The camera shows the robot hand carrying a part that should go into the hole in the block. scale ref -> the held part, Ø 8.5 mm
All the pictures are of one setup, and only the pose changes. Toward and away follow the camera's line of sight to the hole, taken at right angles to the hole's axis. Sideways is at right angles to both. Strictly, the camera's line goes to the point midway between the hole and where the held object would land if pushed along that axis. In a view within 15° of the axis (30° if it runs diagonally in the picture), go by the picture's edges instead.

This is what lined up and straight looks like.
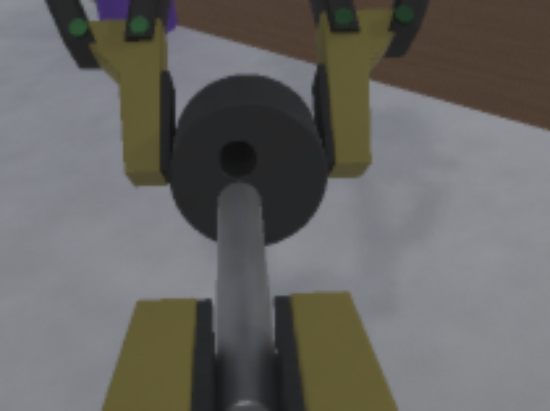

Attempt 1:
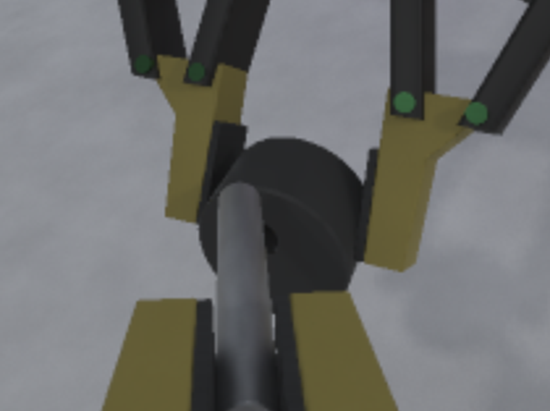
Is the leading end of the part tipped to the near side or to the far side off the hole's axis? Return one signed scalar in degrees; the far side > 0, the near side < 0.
+23

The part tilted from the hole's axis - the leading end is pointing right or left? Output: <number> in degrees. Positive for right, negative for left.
-16

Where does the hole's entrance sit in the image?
(259, 238)

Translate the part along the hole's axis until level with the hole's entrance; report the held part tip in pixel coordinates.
(259, 171)

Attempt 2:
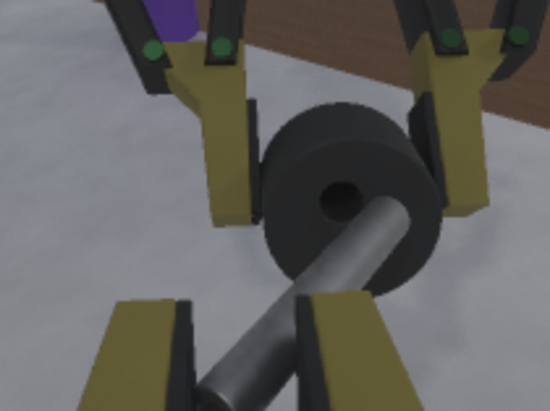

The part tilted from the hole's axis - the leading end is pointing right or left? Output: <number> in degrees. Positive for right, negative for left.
+30

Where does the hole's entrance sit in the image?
(341, 202)

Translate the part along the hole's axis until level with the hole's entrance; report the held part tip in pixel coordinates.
(381, 201)

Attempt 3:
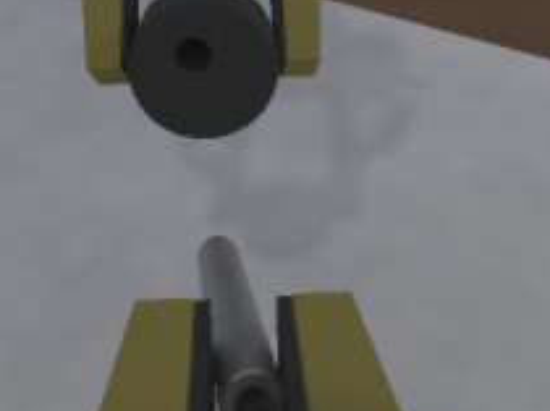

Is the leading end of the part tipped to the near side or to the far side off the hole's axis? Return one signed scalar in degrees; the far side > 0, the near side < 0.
+18

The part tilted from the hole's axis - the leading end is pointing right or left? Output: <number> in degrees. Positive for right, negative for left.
-3

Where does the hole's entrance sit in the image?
(192, 55)

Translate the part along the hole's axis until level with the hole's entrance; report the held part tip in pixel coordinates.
(218, 163)

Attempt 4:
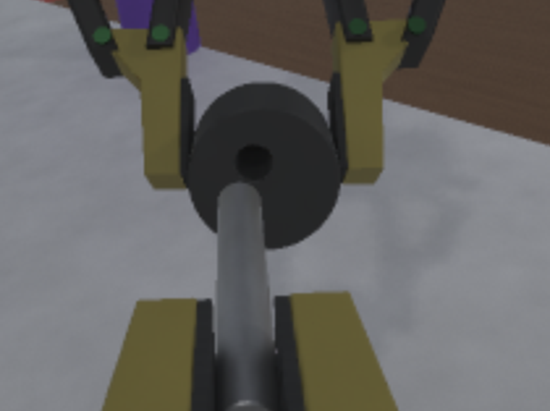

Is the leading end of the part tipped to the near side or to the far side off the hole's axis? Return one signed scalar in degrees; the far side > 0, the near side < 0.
-2

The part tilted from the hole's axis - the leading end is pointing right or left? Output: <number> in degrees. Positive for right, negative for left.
-2

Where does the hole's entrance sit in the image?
(253, 163)

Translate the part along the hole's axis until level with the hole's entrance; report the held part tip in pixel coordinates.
(241, 153)

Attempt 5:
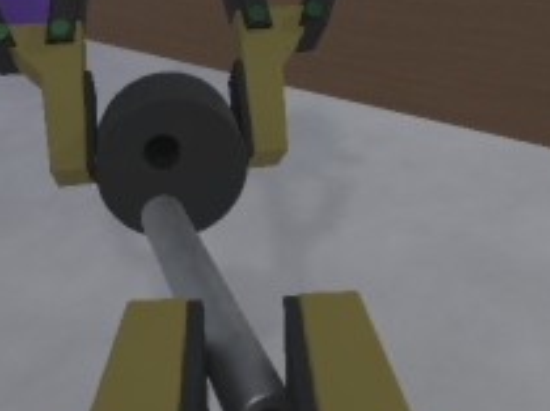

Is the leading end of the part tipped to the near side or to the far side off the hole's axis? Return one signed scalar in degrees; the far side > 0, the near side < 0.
0

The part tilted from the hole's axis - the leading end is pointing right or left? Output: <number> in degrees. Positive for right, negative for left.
-9

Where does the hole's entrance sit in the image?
(162, 152)

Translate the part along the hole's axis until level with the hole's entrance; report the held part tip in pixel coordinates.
(155, 157)
